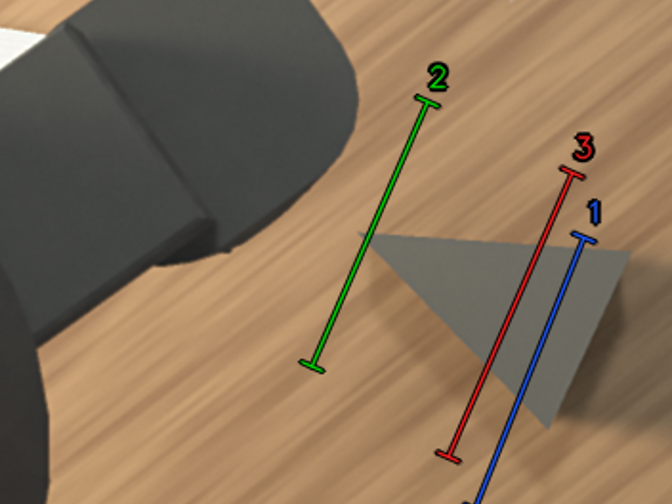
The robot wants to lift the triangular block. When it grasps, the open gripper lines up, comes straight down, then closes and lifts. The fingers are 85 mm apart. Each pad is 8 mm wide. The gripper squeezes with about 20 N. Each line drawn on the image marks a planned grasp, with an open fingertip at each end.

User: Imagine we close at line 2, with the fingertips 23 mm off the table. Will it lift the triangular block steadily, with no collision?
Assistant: Yes.
